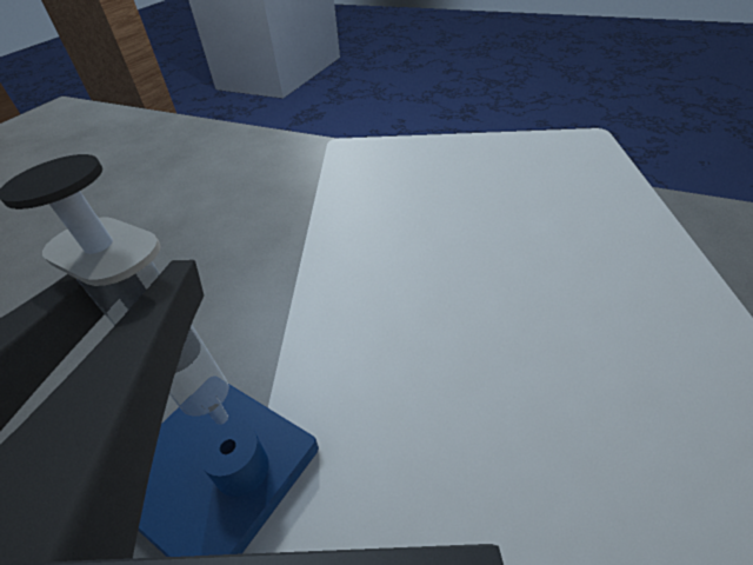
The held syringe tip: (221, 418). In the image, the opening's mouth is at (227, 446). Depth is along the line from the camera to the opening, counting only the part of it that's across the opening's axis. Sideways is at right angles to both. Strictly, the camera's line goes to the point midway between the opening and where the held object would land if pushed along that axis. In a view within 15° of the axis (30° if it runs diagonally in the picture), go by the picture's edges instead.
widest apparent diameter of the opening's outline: 18 px
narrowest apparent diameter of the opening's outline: 14 px
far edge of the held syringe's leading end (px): (219, 414)
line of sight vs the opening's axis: 33°
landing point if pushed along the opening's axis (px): (236, 442)
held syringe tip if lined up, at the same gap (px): (212, 423)

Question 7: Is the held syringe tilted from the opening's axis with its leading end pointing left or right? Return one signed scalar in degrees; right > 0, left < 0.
+2

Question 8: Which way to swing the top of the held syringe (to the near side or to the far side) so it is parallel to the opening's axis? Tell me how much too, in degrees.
near side, 5°

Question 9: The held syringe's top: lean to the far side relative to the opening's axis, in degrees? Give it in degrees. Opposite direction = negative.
+5
